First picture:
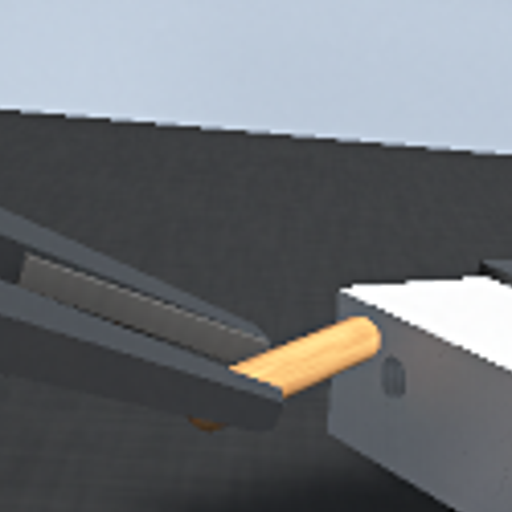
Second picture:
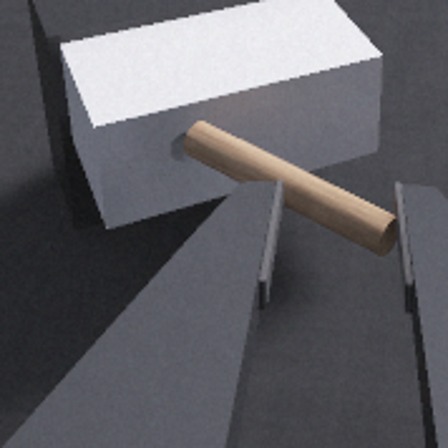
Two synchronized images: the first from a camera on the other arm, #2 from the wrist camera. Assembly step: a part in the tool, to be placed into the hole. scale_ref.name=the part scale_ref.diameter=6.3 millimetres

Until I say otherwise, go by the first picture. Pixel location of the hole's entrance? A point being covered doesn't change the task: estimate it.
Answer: [393, 378]

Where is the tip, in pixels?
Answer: [359, 338]

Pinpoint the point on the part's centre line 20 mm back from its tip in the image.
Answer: [288, 370]

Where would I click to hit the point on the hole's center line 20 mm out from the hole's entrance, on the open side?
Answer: [273, 392]

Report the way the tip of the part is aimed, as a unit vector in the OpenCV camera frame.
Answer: [0.43, -0.30, 0.85]

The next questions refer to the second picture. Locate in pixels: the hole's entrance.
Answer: [187, 146]

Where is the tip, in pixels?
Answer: [196, 138]

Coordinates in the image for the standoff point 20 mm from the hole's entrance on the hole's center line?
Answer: [224, 217]

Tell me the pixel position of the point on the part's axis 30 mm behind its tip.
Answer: [338, 210]

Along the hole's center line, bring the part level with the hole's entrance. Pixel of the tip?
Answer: [184, 117]

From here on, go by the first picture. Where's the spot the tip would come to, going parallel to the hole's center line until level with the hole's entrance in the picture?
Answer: [397, 335]

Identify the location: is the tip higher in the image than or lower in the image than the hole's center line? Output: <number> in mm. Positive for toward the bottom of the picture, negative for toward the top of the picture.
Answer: -6.1

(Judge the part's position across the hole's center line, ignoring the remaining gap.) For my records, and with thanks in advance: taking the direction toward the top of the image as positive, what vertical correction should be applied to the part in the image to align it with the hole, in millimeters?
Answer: -6.1 mm

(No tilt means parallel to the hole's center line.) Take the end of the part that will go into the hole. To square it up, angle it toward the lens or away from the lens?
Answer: Toward the lens

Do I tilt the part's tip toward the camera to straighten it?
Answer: Yes.

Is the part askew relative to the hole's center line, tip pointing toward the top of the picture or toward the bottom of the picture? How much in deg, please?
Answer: Up, 9 deg

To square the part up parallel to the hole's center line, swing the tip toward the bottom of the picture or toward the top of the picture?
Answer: Down

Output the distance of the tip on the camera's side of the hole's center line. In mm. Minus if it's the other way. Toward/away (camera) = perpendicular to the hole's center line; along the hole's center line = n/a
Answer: 2.2

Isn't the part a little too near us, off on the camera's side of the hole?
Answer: Yes
